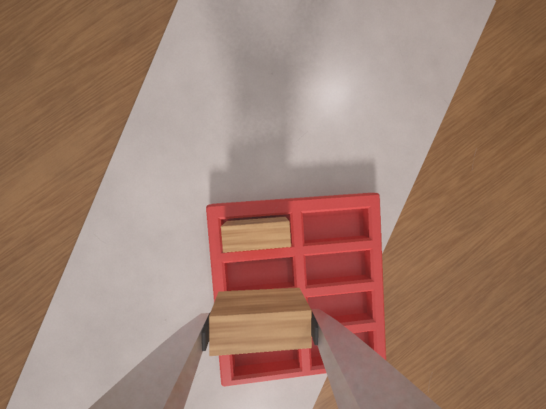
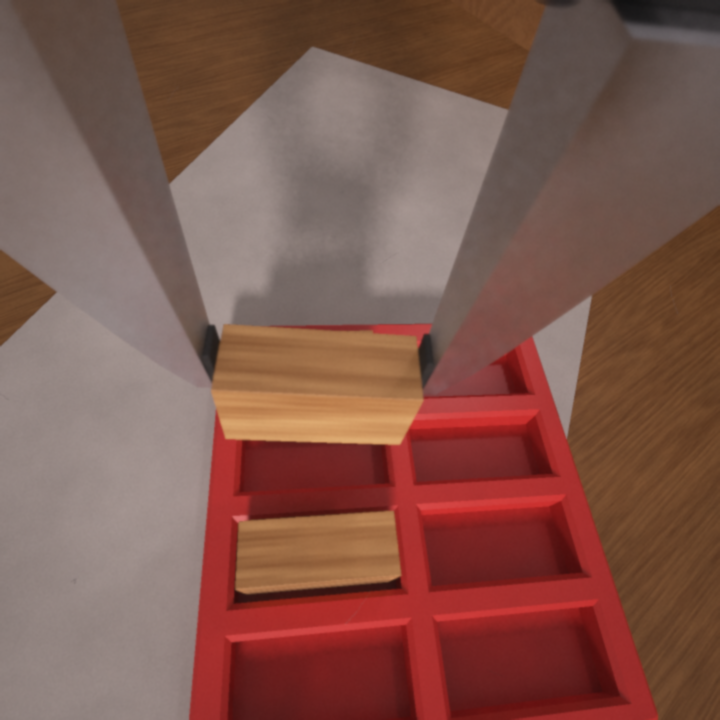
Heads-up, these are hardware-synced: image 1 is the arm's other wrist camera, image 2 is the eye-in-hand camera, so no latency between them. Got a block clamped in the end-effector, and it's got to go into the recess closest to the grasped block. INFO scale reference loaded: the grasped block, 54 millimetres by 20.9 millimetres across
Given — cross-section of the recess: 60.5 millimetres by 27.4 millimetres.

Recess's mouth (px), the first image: (260, 275)
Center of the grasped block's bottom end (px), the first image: (259, 304)
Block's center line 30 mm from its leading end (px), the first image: (261, 332)
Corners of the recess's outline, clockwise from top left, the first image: (224, 263), (293, 257), (294, 287), (226, 294)
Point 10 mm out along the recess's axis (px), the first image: (260, 280)
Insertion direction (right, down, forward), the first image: [-0.08, -0.05, 1.00]
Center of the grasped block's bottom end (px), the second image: (316, 411)
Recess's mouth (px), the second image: (315, 453)
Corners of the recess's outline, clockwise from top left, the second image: (242, 425), (383, 419), (390, 482), (238, 491)
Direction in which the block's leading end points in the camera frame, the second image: [-0.13, 0.54, 0.83]
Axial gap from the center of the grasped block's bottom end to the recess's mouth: 46.1 mm
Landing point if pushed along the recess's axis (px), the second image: (314, 456)
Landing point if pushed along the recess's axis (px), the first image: (260, 277)
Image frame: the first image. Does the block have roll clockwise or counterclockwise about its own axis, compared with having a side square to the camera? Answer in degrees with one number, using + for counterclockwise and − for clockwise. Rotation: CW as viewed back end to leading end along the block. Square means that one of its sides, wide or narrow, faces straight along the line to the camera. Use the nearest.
-4
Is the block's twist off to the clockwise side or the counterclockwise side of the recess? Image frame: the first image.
clockwise
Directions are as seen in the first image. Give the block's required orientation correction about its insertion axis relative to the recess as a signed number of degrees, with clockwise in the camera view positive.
-4°
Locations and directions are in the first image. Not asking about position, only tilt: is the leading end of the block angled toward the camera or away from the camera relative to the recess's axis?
Away
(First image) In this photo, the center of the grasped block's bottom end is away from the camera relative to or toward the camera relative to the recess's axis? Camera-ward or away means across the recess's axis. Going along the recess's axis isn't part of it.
Away
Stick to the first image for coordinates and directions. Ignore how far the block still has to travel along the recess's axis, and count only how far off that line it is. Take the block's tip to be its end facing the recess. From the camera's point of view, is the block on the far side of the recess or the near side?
The far side
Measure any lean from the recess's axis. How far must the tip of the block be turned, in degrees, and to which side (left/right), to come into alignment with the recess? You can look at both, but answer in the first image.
2 degrees, right
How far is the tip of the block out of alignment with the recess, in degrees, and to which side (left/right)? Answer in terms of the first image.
2 degrees, left
